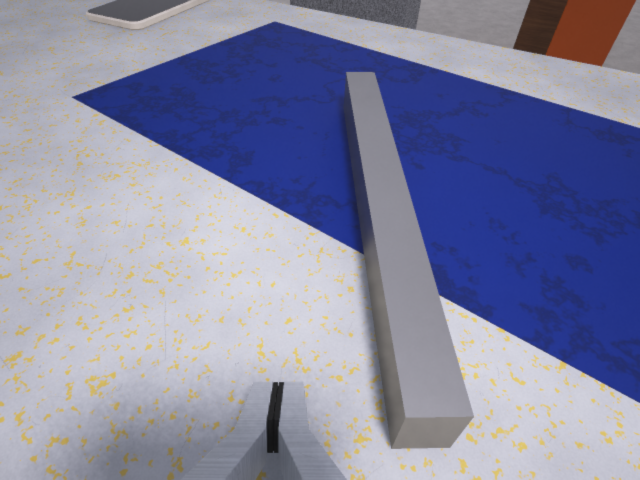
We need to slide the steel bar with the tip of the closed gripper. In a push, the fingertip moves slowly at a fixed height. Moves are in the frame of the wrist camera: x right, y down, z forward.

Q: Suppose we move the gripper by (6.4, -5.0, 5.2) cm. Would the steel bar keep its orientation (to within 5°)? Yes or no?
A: No
